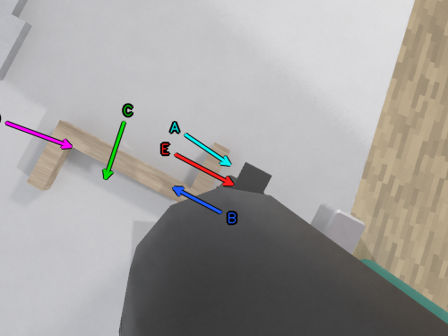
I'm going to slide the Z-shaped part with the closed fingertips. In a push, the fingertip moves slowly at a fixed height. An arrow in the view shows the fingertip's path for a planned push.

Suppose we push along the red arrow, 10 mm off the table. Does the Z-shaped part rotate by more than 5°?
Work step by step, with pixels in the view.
The push goes from (176, 154) to (232, 184).
In the view, it goes mostly right.
The center of mass is at (130, 165).
The push's line passes above the center of mass.
Pushing right, above the center of mass, turns it clockwise.
Answer: Yes
